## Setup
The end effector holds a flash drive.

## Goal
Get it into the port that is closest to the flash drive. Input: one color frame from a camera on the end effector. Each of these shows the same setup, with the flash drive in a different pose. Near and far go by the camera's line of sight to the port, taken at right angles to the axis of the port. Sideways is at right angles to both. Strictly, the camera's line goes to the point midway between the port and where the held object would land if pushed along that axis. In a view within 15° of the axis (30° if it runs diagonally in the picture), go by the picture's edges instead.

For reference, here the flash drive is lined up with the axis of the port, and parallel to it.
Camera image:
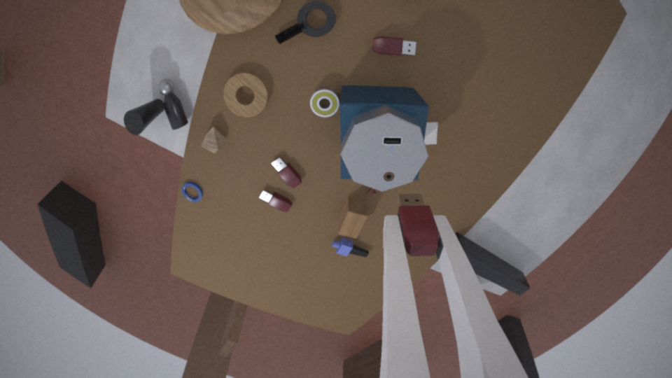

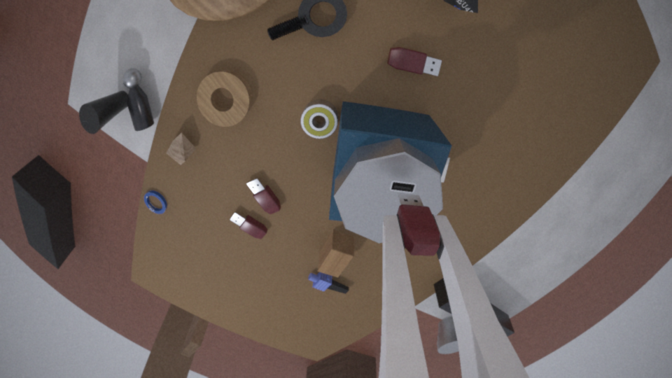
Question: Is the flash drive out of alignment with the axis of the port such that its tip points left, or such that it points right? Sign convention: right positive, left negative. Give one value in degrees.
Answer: -2
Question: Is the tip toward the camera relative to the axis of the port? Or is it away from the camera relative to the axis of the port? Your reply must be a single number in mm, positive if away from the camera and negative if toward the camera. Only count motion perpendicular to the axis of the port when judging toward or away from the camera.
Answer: -2
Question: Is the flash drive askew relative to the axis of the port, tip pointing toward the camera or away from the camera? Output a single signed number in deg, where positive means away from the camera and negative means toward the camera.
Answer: -1
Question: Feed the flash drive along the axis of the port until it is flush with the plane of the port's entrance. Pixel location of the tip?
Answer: (403, 184)
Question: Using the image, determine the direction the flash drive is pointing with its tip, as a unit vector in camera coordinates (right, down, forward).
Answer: [-0.01, -0.56, 0.83]
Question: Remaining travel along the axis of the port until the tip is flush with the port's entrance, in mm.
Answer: 12 mm

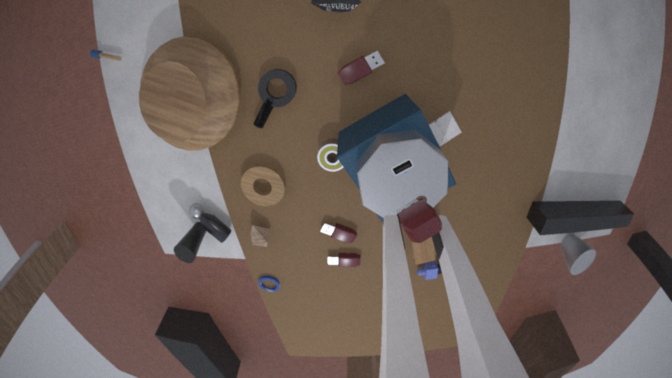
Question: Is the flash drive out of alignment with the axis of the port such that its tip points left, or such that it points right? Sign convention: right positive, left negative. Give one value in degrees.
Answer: -8
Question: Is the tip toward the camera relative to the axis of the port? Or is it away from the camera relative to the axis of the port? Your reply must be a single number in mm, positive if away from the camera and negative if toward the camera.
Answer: +2
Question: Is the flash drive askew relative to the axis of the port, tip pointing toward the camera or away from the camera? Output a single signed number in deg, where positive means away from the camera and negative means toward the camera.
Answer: +19
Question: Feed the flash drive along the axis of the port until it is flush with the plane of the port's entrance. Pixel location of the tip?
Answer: (396, 172)
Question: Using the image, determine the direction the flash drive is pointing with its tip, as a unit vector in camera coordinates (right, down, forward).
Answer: [0.03, -0.18, 0.98]
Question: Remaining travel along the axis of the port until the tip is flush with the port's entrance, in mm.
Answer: 40 mm

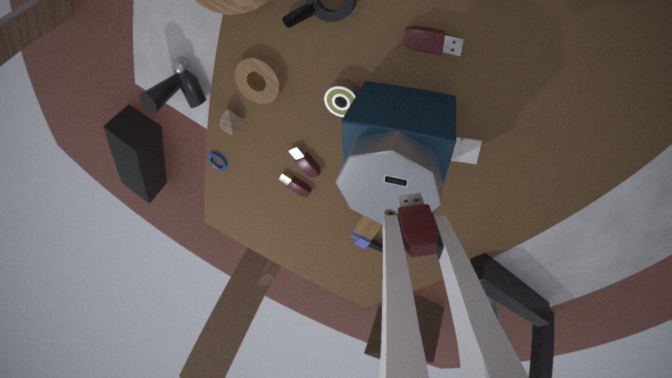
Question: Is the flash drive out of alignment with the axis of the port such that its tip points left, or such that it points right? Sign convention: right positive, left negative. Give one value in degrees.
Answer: -16
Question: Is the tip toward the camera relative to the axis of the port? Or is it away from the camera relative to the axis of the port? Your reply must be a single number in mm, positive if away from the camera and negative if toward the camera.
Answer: -5
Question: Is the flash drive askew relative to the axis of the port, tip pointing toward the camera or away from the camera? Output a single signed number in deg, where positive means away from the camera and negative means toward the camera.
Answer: +14
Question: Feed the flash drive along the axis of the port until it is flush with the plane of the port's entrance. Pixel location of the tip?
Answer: (413, 178)
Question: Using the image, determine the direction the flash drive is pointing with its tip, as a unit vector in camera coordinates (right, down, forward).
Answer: [0.04, -0.57, 0.82]
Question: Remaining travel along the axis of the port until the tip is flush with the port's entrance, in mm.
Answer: 14 mm

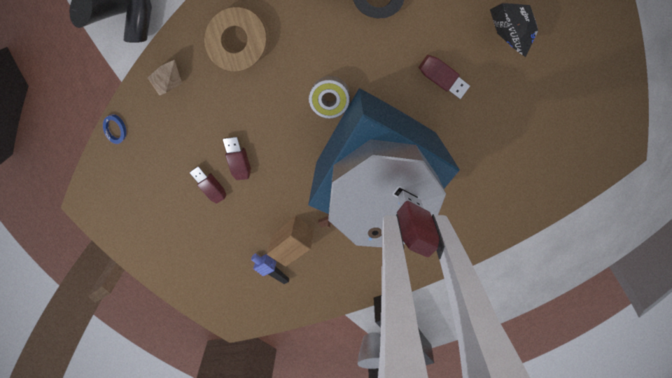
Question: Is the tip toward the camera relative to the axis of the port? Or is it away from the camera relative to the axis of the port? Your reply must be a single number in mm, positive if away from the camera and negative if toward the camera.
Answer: +1
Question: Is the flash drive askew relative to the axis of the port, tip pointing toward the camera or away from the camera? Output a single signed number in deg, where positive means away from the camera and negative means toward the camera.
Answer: +3
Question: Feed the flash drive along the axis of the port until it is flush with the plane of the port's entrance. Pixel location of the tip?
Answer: (408, 196)
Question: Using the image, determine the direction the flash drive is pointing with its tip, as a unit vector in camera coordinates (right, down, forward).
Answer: [0.05, -0.53, 0.85]
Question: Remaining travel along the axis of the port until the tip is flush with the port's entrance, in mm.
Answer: 2 mm

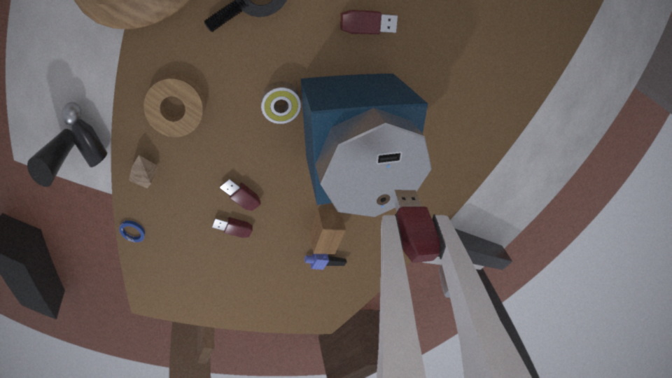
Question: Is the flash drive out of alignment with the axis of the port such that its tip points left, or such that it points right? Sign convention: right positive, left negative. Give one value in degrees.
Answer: +8
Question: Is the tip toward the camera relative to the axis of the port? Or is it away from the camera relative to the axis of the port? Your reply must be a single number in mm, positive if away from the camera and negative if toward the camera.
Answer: +8
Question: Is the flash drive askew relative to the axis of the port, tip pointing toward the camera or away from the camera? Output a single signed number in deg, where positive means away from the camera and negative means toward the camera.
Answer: -5
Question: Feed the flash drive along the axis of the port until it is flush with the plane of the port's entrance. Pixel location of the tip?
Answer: (390, 170)
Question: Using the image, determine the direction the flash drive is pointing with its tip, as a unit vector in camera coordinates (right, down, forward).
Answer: [-0.13, -0.75, 0.64]
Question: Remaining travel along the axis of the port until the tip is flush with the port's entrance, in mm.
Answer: 19 mm

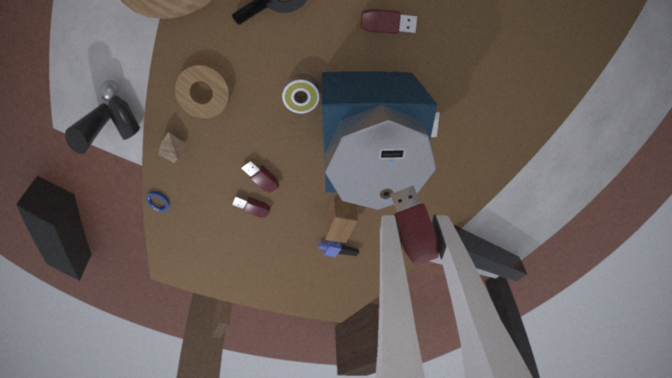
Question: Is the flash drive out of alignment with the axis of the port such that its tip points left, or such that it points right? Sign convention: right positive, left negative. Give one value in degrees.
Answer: -2
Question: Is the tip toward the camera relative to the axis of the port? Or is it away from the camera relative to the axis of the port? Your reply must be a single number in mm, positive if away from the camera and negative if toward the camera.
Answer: +5
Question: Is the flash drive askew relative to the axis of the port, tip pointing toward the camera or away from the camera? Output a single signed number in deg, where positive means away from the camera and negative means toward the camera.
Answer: -12
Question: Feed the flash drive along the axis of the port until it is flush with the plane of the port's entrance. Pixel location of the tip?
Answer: (393, 161)
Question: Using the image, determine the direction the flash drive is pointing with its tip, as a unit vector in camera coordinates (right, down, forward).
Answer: [-0.16, -0.79, 0.59]
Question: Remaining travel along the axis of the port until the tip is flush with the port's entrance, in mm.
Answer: 24 mm

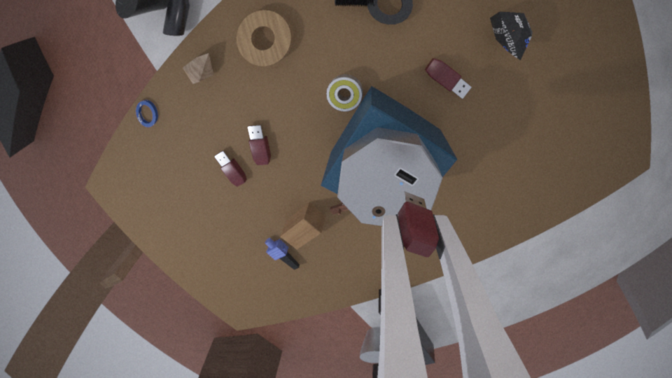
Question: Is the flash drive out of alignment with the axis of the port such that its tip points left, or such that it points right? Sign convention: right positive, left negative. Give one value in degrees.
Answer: 0
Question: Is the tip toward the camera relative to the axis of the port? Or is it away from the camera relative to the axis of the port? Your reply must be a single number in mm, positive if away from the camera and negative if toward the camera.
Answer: -1
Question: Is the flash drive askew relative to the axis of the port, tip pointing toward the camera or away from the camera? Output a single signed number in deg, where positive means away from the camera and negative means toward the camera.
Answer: 0
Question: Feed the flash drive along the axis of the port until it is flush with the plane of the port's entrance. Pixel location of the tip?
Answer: (407, 175)
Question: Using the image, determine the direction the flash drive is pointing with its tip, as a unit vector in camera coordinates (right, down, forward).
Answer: [0.11, -0.54, 0.83]
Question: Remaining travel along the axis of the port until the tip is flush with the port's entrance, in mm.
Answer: 23 mm
